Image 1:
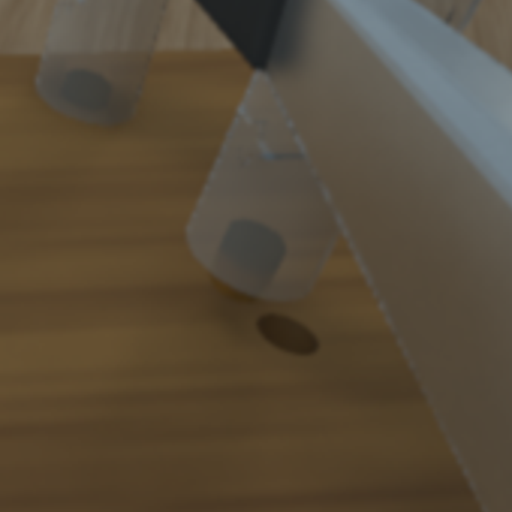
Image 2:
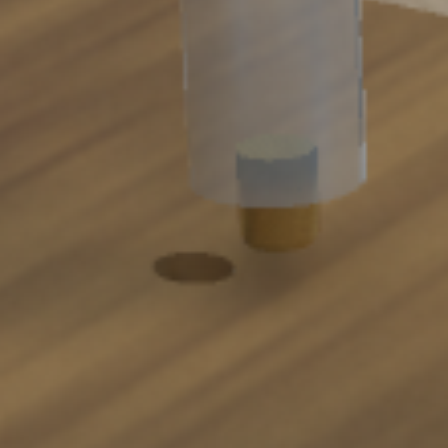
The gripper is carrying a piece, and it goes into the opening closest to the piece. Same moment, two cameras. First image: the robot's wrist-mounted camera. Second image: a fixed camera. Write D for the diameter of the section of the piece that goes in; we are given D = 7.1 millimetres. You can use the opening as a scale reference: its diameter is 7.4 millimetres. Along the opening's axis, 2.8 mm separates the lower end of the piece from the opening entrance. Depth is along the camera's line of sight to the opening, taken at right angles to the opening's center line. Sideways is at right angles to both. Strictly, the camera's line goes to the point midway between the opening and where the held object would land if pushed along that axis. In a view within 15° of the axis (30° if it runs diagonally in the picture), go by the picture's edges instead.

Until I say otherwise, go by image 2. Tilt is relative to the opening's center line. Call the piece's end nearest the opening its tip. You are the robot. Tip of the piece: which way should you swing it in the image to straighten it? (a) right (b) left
b
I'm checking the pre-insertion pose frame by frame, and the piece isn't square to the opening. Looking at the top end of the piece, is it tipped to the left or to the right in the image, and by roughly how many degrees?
To the left, about 5°
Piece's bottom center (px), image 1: [234, 285]
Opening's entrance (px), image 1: [287, 334]
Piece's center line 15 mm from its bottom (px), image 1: [272, 205]
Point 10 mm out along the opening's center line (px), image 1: [309, 276]
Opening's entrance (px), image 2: [193, 267]
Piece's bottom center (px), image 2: [280, 240]
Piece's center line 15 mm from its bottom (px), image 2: [273, 82]
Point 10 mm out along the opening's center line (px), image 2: [197, 165]
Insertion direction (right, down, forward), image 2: [0.03, 0.92, 0.39]
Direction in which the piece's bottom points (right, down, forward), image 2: [0.11, 0.93, 0.34]
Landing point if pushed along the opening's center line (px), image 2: [279, 268]
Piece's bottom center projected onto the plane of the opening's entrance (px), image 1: [229, 300]
